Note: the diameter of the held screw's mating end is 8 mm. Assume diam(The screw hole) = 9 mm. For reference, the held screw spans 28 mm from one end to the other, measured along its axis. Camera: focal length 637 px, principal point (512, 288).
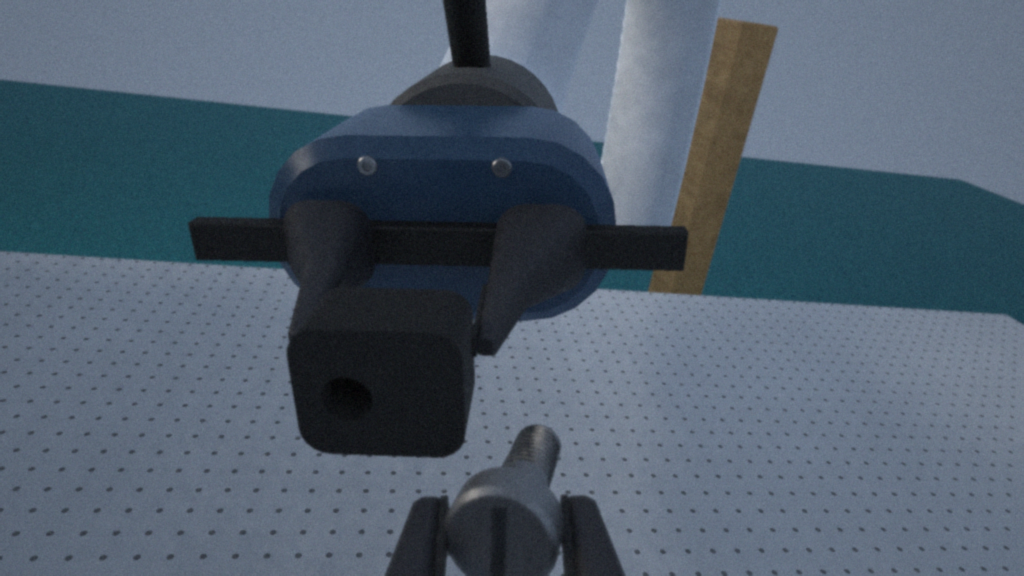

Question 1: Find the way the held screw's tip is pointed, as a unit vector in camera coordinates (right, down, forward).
[0.22, -0.22, 0.95]
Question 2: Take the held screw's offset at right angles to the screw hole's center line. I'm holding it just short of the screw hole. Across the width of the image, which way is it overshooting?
To the right.
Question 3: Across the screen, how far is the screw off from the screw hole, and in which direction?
33.5 mm to the right
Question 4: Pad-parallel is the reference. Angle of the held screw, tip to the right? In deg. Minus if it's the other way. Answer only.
14
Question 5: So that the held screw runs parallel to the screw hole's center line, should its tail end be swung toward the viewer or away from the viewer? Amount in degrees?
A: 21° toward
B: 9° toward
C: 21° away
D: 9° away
D
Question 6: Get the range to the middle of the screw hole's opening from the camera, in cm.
11.5 cm
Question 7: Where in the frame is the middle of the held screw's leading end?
(538, 444)
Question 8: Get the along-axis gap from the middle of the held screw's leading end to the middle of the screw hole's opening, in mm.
3.4
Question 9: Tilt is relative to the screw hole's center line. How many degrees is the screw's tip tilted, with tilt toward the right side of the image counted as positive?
13°
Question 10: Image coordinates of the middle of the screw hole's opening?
(346, 399)
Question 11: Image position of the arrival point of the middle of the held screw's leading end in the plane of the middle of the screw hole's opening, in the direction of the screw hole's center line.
(538, 432)
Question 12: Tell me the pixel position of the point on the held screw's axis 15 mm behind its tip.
(519, 491)
